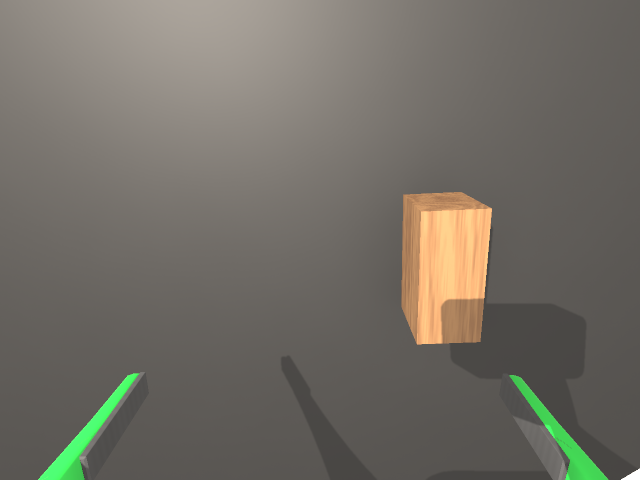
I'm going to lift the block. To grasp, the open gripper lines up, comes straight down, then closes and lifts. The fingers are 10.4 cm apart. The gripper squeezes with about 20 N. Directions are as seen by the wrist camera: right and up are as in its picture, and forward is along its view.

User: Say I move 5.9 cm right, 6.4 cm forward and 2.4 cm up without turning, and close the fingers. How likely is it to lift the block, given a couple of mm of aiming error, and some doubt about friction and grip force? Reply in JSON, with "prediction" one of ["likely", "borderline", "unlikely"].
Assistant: {"prediction": "likely"}

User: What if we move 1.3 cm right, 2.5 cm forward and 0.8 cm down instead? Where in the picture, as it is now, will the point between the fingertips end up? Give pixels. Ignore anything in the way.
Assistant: (359, 378)
